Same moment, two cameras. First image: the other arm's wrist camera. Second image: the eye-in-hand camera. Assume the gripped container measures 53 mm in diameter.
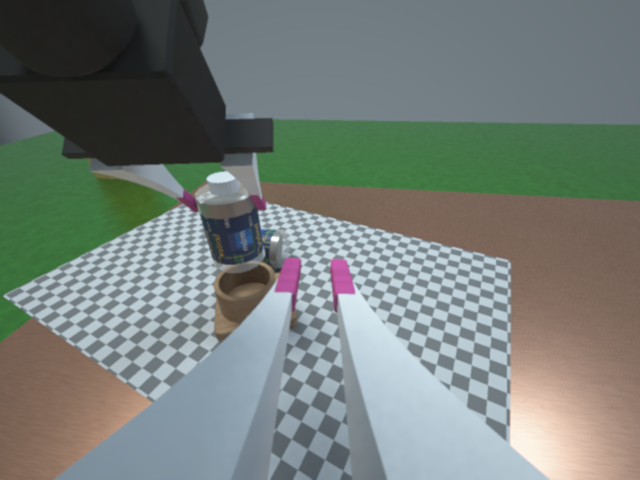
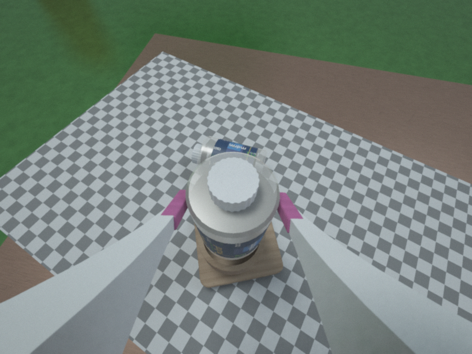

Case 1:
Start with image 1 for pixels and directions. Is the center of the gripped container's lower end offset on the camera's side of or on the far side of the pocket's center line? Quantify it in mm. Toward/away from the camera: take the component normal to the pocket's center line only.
Camera's side, 1.5 mm

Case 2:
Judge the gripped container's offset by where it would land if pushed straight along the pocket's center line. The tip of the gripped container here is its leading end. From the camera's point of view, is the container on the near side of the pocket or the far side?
The near side.
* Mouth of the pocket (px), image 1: (244, 278)
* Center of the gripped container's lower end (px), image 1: (239, 258)
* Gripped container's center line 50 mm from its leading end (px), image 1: (230, 216)
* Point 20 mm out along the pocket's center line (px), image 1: (241, 264)
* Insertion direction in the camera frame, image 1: [0.02, 0.83, 0.55]
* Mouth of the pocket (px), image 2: (231, 234)
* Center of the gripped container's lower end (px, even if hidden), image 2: (231, 227)
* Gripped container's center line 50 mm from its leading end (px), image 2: (232, 207)
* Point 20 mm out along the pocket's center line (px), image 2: (231, 229)
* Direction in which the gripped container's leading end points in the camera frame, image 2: [-0.02, 0.48, 0.88]
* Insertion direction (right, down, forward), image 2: [-0.02, 0.48, 0.88]
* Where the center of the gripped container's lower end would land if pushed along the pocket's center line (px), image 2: (231, 236)
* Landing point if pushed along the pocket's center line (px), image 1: (244, 279)
